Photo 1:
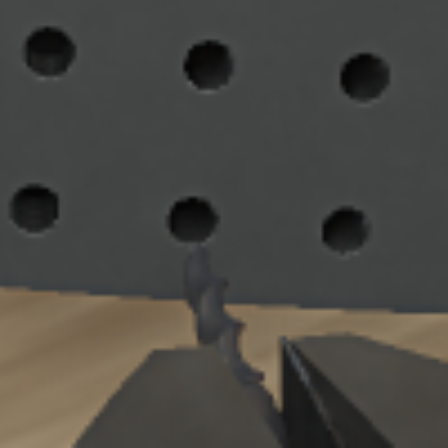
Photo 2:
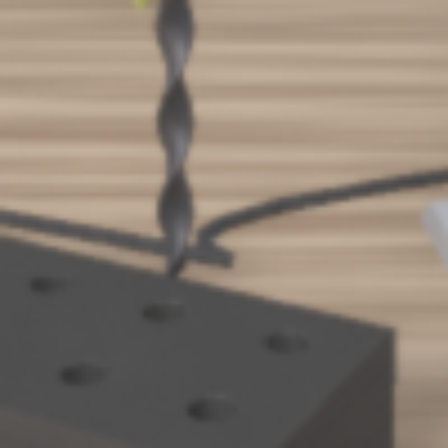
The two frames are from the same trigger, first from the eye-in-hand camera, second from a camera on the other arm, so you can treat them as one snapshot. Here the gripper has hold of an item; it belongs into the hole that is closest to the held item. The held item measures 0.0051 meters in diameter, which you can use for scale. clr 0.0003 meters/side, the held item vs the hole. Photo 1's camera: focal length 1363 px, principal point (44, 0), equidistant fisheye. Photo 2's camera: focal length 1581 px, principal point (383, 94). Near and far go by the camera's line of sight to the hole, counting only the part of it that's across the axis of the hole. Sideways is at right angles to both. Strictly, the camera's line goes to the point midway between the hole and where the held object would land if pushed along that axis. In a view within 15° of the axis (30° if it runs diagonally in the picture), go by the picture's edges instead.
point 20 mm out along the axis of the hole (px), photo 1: (214, 272)
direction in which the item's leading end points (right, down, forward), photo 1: [0.00, -0.14, 0.99]
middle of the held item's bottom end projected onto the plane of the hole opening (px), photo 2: (176, 297)
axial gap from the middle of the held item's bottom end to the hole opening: 4.2 mm
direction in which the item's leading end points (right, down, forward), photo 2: [-0.04, 0.95, 0.30]
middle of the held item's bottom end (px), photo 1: (198, 265)
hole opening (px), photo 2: (164, 311)
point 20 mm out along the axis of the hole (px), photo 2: (160, 173)
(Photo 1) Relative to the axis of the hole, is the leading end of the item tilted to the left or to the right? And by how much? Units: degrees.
1° right
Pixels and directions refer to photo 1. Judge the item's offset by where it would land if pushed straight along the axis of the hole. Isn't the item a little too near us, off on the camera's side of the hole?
No
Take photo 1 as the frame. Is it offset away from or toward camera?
Away
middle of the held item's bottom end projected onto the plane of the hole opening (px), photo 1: (194, 255)
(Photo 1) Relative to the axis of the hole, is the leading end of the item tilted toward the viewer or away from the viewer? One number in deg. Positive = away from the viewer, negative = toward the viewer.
-2
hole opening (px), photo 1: (192, 222)
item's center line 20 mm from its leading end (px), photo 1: (220, 330)
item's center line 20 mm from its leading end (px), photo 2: (175, 130)
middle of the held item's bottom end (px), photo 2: (175, 270)
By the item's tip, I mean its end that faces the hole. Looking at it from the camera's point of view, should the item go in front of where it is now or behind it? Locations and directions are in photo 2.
front
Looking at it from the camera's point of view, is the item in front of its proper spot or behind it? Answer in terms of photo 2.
behind
